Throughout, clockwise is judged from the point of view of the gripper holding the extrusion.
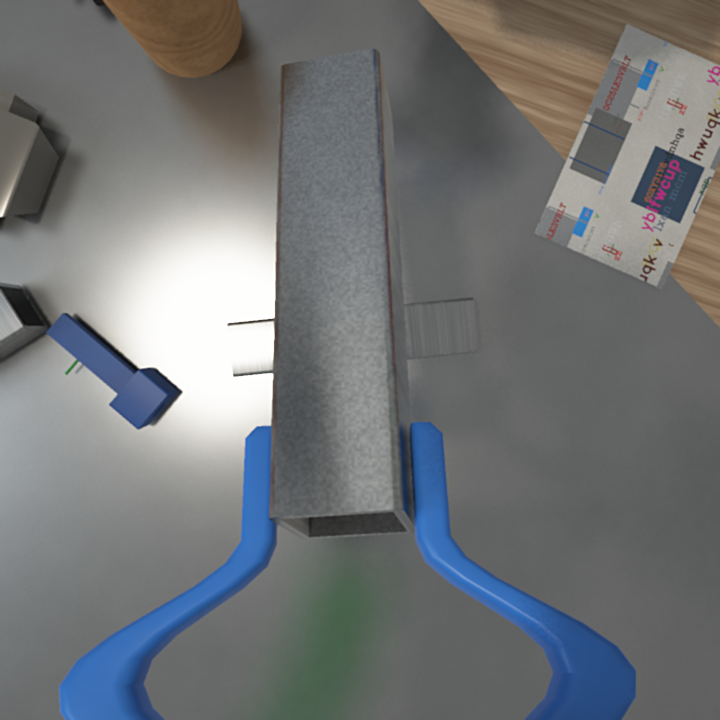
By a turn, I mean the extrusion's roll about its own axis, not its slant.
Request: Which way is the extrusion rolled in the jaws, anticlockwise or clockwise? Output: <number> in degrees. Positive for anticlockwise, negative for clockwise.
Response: 11.2
